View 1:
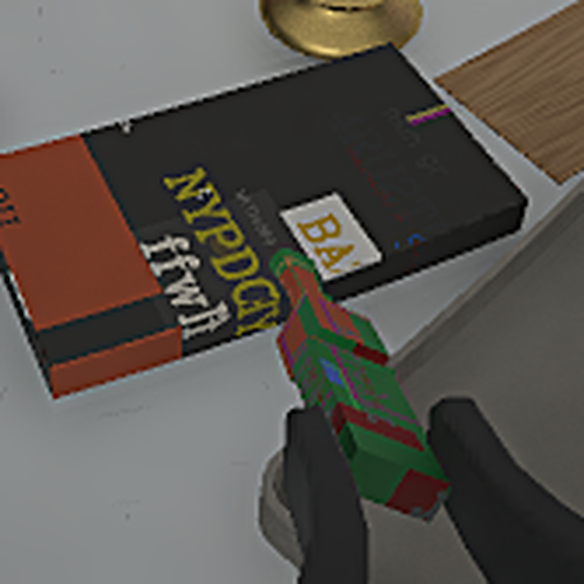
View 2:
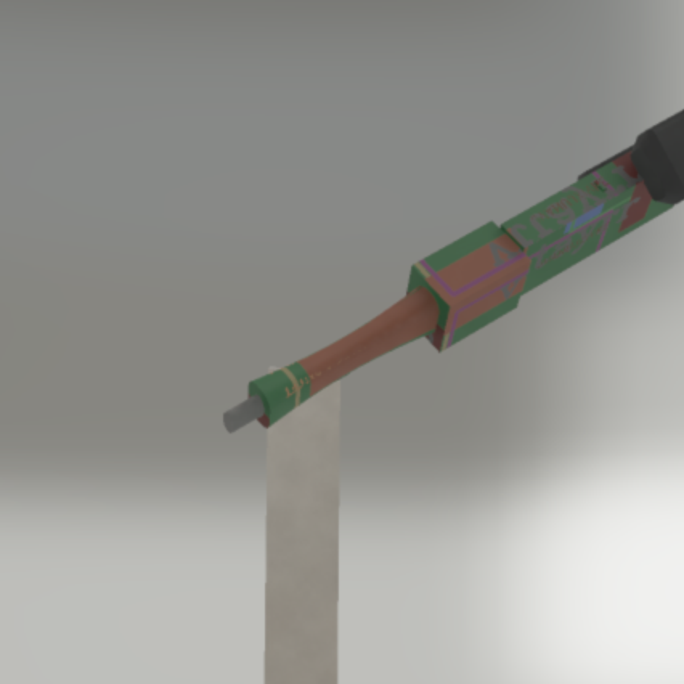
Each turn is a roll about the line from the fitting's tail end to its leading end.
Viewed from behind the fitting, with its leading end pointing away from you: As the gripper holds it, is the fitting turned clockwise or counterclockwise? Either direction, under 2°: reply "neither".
clockwise
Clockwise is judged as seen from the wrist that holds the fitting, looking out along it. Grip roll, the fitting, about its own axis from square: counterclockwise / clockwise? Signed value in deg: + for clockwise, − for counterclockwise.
26.8
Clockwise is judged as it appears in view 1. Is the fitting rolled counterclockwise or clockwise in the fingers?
clockwise
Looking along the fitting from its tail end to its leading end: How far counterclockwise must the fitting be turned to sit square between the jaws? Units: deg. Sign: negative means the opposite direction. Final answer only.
26.8
